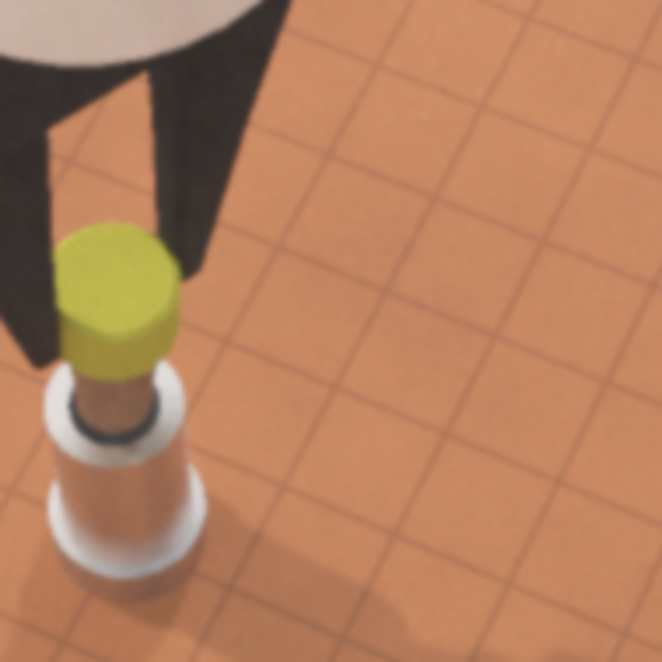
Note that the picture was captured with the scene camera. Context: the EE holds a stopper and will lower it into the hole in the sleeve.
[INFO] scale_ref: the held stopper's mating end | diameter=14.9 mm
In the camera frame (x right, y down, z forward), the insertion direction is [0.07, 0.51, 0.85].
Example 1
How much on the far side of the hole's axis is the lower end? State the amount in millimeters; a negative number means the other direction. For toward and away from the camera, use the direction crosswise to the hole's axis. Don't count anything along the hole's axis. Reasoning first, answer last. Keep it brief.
Lower end at (113, 399), hole at (114, 404)
Gap along the axis ≈ 2.1 mm
Pushed straight in, it lands at (114, 405)
Its miss has a component of 0.4 px towards the camera
Scale that way ≈ 5.57 px/mm
Offset = 0.4 / 5.57 = 0.1 mm
So: -0.1
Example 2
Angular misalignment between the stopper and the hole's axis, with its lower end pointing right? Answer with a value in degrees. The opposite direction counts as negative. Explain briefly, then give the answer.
Lower end at (113, 399)
30 mm back along its center line: (112, 306)
If it were straight, that would be at (102, 311)
The difference has a component of 10.3 px right
At about 6.52 px/mm, that's 10.3 / 6.52 = 1.6 mm
Its upper end leans asin(1.6 / 30) = 3° that way, so its lower end points left
So: -3
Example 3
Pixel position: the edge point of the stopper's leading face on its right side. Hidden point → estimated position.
(151, 395)
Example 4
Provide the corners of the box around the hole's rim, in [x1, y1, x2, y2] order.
[67, 362, 161, 446]
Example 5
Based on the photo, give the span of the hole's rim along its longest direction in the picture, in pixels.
94 px
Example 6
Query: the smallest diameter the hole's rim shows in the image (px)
84 px
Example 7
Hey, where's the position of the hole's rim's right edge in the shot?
(161, 398)
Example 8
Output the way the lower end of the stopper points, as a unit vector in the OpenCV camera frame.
[0.02, 0.54, 0.84]
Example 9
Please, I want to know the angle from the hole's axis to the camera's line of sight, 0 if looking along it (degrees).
27°
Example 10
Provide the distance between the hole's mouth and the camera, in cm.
59.3 cm
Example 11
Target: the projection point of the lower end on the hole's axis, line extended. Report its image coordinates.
(113, 398)
